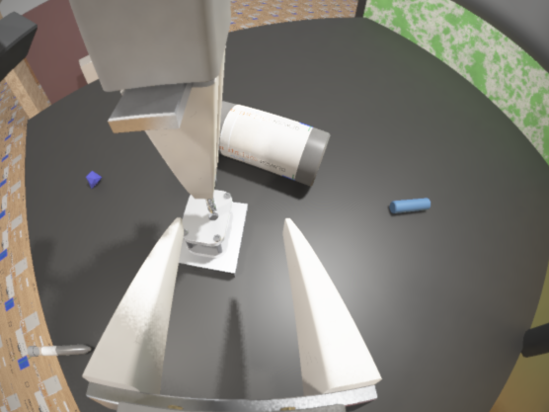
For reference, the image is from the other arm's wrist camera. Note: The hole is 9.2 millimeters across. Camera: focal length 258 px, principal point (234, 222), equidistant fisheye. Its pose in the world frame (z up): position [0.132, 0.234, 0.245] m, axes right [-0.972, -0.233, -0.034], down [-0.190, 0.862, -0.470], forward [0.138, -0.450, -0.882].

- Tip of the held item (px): (212, 209)
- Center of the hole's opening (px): (213, 216)
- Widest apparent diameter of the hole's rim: 11 px
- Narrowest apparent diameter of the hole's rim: 9 px
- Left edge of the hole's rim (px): (208, 217)
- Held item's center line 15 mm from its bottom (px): (210, 200)
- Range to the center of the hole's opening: 22.3 cm
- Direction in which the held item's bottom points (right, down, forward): [0.04, 0.41, 0.91]
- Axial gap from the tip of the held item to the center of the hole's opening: 9.7 mm
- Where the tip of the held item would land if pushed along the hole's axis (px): (213, 215)
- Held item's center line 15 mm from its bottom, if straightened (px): (210, 199)
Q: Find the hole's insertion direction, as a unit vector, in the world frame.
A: [0.00, 0.00, -1.00]
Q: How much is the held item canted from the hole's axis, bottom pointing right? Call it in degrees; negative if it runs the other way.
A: 1
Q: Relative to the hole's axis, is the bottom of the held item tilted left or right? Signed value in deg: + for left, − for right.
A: -1
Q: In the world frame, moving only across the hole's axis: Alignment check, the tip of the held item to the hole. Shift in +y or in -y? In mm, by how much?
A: +y, 0.9 mm
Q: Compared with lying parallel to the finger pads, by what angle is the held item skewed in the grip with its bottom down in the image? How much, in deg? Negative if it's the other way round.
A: -4
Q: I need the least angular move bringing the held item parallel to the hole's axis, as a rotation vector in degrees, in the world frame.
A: [3, 1, 0]
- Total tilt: 4°
